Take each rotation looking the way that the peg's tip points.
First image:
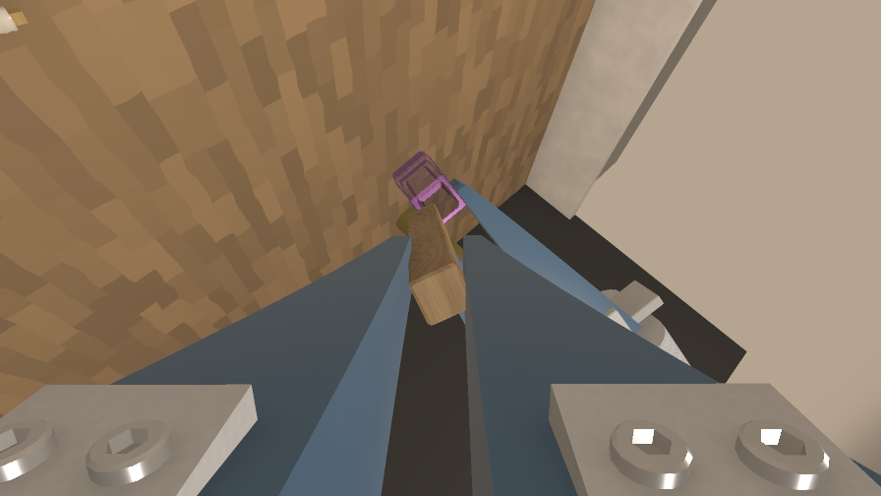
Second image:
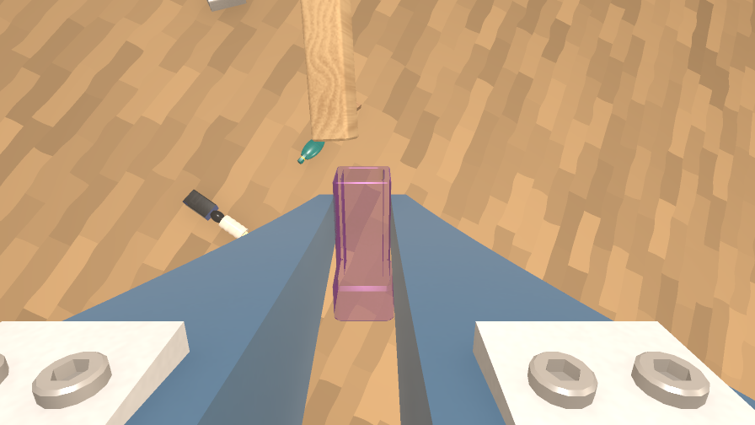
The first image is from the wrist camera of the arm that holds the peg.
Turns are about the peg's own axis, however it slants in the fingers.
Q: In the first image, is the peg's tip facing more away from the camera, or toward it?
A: away
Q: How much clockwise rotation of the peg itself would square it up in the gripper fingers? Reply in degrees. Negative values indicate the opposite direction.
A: 23
